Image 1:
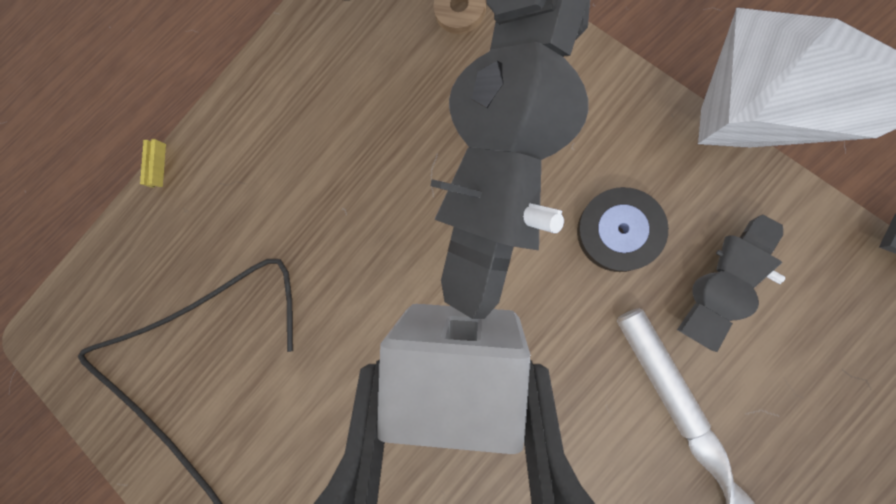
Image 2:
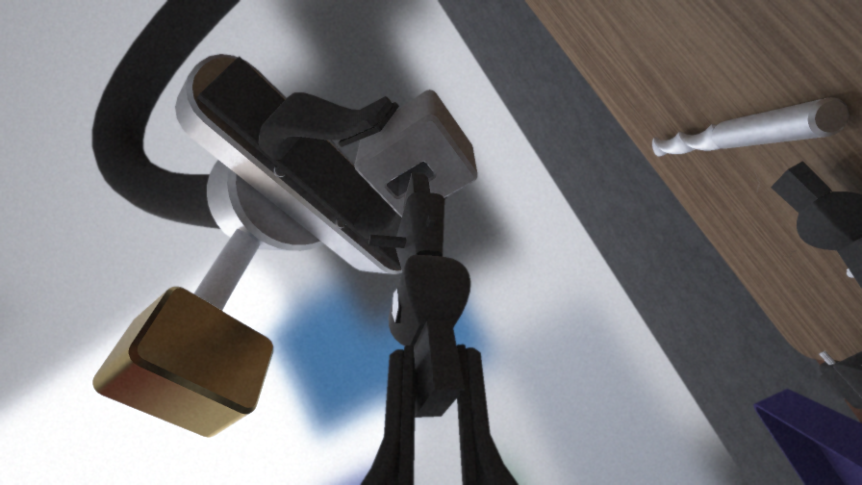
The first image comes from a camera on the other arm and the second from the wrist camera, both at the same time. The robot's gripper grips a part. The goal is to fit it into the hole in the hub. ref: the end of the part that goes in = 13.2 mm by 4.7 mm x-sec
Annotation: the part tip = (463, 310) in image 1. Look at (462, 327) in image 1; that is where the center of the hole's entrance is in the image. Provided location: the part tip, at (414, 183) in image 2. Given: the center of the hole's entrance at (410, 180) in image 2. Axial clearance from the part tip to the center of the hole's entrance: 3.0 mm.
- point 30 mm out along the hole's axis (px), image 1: (471, 169)
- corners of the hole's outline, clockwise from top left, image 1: (450, 316), (478, 318), (477, 340), (443, 337)
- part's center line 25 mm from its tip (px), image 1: (495, 184)
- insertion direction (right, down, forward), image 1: [-0.05, 0.99, 0.11]
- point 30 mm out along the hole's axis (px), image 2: (407, 249)
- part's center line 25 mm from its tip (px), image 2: (421, 251)
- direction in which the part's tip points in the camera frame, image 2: [-0.11, -0.78, 0.62]
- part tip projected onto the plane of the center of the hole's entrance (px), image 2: (414, 178)
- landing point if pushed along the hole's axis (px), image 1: (463, 325)
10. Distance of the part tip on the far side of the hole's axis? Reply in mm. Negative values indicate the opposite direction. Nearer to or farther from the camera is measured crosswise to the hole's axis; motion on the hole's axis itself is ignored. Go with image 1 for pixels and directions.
1.6
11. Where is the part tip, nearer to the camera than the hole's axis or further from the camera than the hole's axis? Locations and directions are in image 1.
further
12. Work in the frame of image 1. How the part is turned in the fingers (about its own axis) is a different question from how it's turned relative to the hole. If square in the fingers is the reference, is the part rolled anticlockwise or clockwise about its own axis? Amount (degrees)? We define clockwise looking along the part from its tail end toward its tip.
15.1° clockwise
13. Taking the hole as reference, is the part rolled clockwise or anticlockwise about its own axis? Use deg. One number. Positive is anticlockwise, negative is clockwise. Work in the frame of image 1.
41.7
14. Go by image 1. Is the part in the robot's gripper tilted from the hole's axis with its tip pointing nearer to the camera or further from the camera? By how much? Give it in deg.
1.5° further
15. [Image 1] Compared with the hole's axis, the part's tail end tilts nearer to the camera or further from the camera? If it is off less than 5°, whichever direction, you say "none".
none
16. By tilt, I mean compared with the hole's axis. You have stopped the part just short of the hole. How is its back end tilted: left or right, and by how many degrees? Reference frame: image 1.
Right, 10.4°
